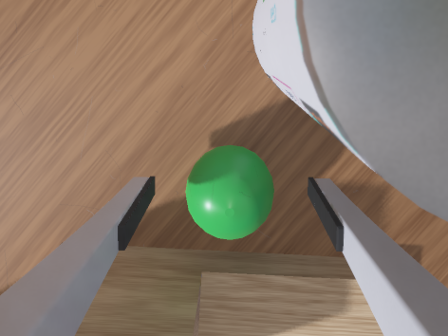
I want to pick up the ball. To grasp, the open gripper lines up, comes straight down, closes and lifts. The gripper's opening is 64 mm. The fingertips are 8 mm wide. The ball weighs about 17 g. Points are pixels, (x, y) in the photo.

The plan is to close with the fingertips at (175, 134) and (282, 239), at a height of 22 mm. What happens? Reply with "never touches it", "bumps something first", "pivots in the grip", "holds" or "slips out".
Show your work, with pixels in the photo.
Way in: clear.
The fingers overlap it by 15 mm from their tips.
Width at the pads: 36 mm
Once gripped, the pads press on it about 10° from head-on.
Weight: about 17 g
Center of mass: (230, 190), 2 mm horizontally from the middle of where it's gripped
The pads can hold that.
Answer: holds
